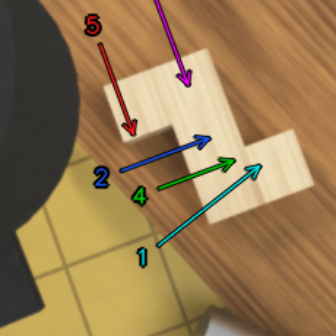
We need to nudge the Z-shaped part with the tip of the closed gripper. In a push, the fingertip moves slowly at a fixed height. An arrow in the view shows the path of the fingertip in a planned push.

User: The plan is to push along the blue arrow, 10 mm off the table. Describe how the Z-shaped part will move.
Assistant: It slides along with almost no turn.

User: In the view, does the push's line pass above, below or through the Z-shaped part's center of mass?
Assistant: Through it

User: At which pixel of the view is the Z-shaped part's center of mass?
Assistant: [207, 137]

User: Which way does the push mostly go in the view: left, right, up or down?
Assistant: right
